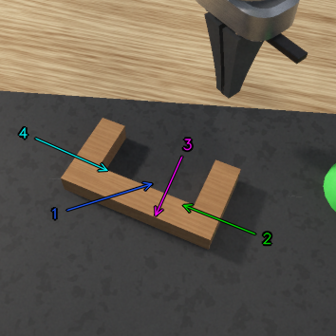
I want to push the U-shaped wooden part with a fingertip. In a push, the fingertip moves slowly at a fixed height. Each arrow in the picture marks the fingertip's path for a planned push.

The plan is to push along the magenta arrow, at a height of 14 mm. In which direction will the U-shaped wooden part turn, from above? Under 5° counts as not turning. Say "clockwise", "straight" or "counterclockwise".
clockwise

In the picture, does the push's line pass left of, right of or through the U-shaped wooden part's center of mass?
Right of it

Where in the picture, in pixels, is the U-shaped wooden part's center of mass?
(147, 187)

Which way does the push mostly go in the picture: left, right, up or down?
down
